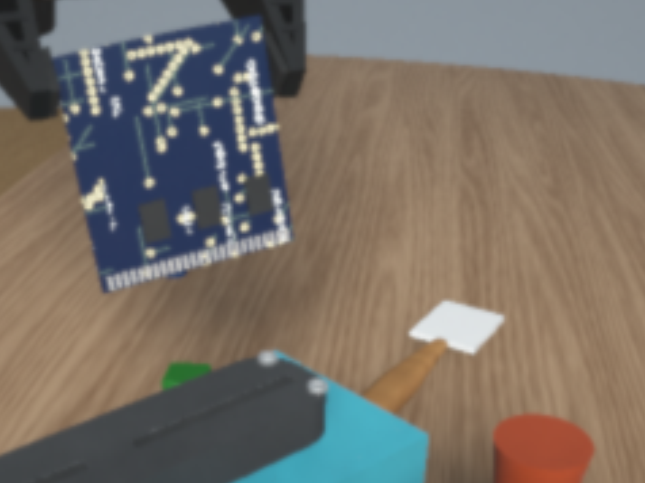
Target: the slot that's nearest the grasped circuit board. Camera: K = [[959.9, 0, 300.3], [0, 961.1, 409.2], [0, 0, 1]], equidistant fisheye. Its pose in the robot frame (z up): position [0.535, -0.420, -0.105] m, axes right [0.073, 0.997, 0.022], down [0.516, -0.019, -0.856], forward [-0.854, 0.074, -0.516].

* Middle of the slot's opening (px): (217, 408)
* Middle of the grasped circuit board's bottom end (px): (200, 265)
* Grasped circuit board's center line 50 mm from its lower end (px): (165, 74)
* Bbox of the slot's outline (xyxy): [129, 374, 297, 447]
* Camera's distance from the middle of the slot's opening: 26.1 cm
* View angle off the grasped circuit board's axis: 72 degrees
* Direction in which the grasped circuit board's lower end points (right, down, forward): [0.14, 0.88, 0.46]
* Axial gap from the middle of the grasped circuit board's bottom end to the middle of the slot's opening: 40 mm
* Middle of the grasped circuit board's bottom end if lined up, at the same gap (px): (214, 273)
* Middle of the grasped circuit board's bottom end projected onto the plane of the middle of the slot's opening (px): (204, 399)
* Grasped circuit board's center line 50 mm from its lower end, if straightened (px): (196, 73)

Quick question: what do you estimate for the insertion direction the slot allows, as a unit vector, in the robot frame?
[0.00, 0.00, -1.00]

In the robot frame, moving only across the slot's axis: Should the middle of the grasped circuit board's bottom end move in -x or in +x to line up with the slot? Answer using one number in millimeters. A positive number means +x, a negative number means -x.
5

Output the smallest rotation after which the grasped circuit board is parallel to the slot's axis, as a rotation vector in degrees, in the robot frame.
[-9, 4, 0]

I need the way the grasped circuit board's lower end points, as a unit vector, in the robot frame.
[0.07, 0.15, -0.99]

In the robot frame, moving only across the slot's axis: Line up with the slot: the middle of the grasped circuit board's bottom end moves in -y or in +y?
+y

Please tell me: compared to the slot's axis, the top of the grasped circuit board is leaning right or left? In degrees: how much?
Left, 9 degrees

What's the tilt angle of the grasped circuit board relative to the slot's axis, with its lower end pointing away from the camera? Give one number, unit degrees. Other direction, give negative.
-4

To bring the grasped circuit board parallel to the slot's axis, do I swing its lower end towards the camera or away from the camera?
Away

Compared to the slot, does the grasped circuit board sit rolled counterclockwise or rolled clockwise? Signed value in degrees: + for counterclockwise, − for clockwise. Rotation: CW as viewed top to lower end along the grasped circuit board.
-18

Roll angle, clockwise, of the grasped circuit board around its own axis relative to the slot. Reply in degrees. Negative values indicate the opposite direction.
18

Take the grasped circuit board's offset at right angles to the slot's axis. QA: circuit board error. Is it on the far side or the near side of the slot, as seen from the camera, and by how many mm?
Far side, 5 mm

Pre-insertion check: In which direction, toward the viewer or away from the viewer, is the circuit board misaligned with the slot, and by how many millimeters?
Away from the viewer, 5 mm
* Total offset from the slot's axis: 6 mm
